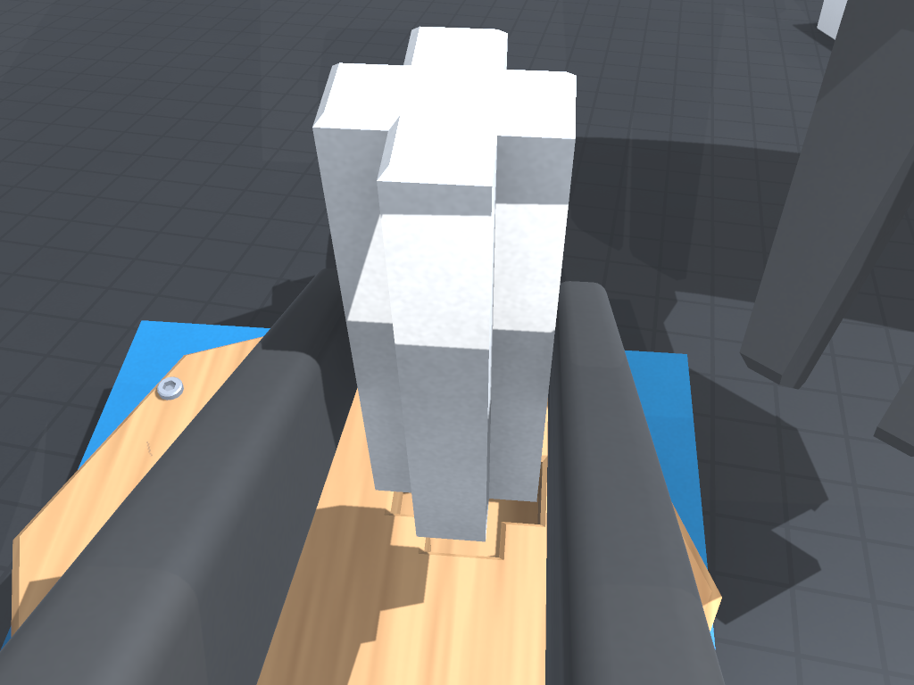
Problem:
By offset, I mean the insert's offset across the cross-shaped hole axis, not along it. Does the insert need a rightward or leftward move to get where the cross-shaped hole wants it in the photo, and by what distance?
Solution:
Rightward, 1.5 mm
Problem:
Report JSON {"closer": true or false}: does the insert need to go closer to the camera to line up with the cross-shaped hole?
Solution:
{"closer": false}
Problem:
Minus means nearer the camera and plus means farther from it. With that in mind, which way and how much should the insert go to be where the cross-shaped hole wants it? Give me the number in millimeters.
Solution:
+13.2 mm
